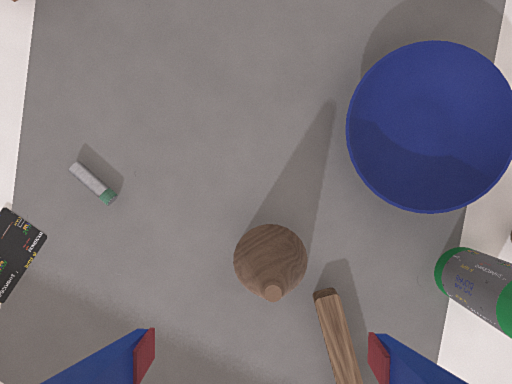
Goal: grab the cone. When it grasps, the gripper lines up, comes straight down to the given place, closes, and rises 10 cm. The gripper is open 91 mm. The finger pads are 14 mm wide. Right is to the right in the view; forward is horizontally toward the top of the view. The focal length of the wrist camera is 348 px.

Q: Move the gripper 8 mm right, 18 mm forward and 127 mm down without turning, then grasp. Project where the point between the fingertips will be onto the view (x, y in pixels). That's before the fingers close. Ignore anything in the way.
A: (271, 242)

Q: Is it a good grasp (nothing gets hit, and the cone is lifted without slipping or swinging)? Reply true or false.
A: false

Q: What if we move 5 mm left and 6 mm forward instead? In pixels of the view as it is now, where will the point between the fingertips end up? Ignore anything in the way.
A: (249, 330)

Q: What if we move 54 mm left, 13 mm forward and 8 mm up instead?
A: (128, 321)
